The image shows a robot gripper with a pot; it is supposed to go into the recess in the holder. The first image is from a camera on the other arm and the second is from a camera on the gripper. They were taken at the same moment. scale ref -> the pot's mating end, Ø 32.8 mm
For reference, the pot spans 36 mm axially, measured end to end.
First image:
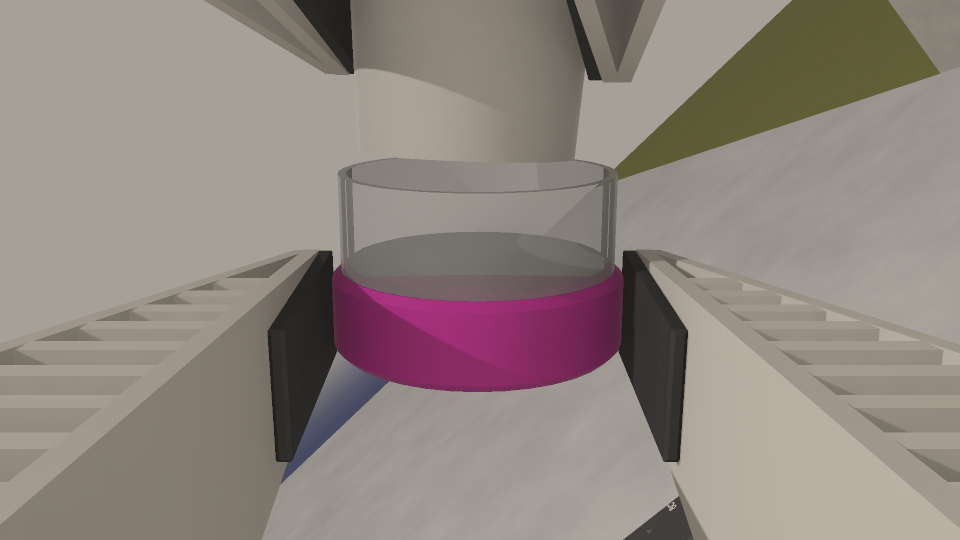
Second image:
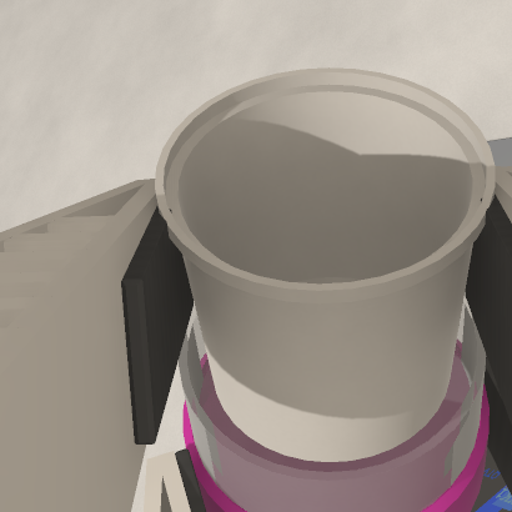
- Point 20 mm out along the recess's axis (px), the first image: (477, 40)
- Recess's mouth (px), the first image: (477, 170)
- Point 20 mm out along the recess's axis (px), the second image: (326, 251)
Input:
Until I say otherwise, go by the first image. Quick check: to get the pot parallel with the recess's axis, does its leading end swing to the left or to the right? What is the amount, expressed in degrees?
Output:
Right, 2°
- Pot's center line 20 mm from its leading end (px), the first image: (471, 19)
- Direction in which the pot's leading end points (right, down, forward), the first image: [-0.04, 0.98, 0.18]
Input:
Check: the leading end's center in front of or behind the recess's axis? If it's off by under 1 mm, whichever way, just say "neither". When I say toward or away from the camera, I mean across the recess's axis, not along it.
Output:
In front
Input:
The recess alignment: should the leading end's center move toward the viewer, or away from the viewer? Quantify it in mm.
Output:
Away, 5 mm
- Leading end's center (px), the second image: (331, 362)
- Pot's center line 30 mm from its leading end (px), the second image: (325, 201)
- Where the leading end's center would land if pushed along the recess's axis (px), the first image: (466, 175)
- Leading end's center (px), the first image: (466, 154)
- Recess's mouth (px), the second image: (331, 343)
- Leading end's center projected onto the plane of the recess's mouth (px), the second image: (332, 375)
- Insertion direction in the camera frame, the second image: [0.05, 0.70, 0.71]
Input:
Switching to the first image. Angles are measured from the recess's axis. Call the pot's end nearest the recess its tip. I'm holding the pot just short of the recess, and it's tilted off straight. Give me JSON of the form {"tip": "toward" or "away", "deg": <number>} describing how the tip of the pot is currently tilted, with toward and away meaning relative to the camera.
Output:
{"tip": "toward", "deg": 4}
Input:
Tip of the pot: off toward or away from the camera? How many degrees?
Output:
Toward, 4°
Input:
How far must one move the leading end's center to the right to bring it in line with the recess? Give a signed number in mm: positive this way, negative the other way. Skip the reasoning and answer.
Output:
+2
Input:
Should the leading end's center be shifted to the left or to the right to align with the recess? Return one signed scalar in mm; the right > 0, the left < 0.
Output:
+2
